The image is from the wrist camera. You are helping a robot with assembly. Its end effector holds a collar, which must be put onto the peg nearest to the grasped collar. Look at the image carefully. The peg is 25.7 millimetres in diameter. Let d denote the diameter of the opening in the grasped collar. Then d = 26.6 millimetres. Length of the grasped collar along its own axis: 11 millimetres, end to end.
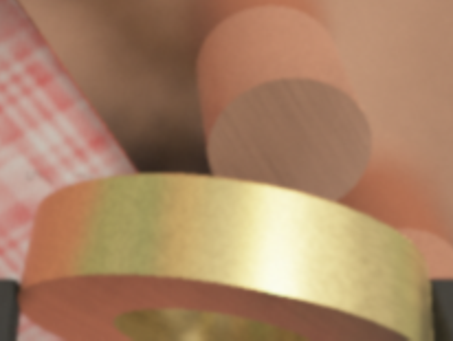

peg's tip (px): [289, 148]
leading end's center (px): [224, 249]
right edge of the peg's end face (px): [371, 132]
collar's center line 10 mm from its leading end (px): [218, 333]
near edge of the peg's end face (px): [276, 79]
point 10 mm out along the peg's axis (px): [302, 193]
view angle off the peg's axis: 39.2°
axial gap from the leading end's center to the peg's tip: 21.0 mm
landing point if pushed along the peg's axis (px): [209, 146]

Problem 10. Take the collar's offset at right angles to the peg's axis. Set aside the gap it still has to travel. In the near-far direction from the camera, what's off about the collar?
It's too near the camera.

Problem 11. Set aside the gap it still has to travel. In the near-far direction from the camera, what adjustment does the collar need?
Move it farther from the camera.

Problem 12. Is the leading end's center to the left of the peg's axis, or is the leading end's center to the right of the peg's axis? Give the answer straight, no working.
left

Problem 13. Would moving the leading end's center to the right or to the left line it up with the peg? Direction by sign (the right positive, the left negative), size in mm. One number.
12.3

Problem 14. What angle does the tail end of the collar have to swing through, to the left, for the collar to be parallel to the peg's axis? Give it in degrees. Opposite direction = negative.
-15.4

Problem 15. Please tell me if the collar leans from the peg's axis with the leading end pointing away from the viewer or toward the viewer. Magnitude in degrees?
toward, 28.3°

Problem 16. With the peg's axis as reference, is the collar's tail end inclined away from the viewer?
yes
